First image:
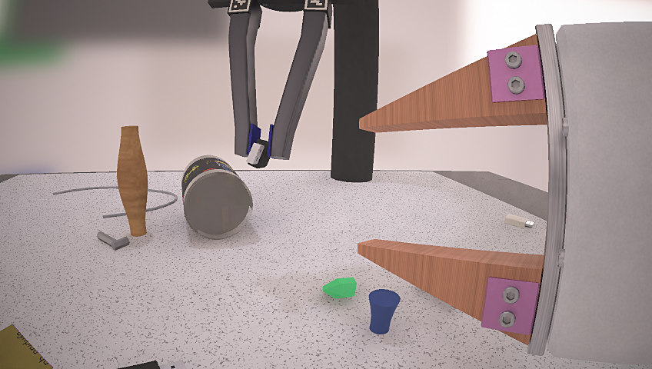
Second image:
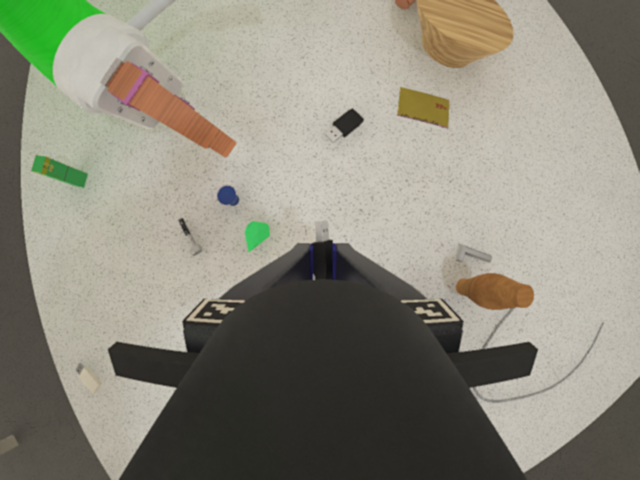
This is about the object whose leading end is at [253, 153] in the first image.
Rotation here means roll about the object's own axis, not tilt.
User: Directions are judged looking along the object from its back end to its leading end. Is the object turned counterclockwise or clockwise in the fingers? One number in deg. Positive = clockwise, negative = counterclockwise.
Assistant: -19.7

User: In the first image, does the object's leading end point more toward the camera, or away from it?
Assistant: Toward
